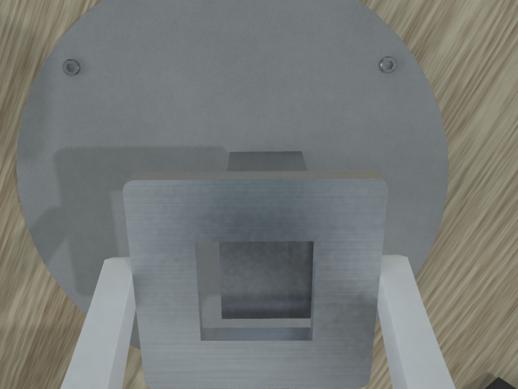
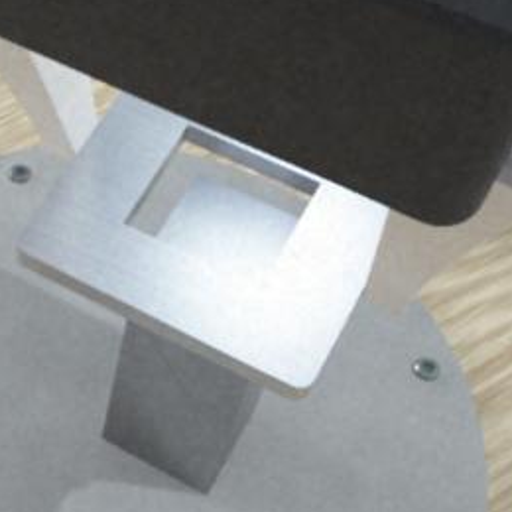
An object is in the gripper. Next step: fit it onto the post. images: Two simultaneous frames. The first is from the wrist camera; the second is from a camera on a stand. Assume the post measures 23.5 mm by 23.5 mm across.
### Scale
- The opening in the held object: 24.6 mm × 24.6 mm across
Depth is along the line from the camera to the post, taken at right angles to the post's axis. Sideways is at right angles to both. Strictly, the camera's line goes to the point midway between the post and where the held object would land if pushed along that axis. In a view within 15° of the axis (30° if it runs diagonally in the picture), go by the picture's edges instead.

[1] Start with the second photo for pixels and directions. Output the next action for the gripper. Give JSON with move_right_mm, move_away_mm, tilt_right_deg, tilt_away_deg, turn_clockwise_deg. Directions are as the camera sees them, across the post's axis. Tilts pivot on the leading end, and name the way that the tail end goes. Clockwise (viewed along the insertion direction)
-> {"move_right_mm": 3.4, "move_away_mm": -1.5, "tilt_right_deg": 1, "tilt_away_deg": 3, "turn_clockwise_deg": 0}

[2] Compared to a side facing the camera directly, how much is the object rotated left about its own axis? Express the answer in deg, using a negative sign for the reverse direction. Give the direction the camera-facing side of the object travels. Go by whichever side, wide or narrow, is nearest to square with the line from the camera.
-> 14
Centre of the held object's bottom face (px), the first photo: (256, 281)
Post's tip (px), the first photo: (271, 274)
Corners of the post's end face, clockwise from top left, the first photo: (218, 227), (325, 226), (321, 318), (221, 318)
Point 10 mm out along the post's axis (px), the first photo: (273, 297)
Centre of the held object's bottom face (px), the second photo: (219, 218)
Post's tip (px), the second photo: (232, 246)
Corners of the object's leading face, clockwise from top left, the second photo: (150, 62), (423, 177), (301, 407), (10, 261)
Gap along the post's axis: 4.6 mm
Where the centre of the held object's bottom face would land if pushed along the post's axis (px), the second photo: (214, 234)
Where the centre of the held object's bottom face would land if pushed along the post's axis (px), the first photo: (256, 271)
